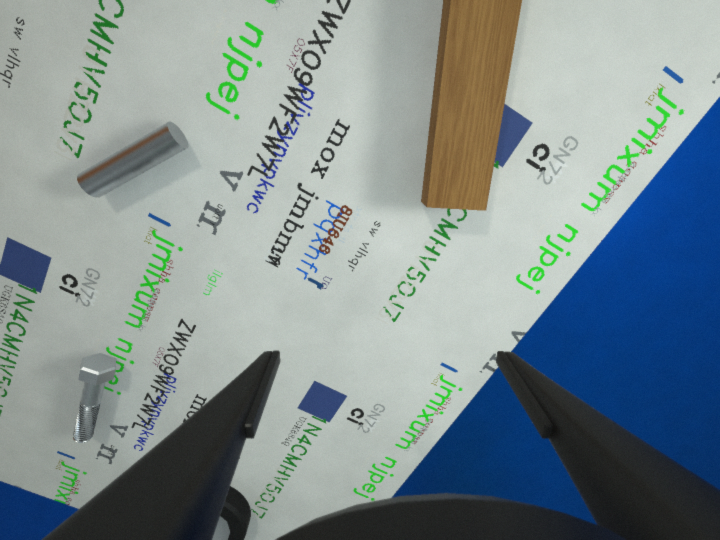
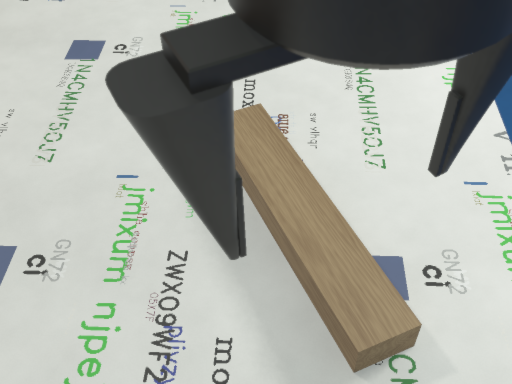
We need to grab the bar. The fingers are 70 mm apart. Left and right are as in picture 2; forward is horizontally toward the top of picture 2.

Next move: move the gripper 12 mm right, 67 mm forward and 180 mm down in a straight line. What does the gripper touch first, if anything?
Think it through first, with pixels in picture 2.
Path of the gripper's tip: (342, 210) to (326, 321)
Height above the table: 185 mm to 5 mm
After 172 mm, a finger hits the bar at (375, 289).
Answer: The bar
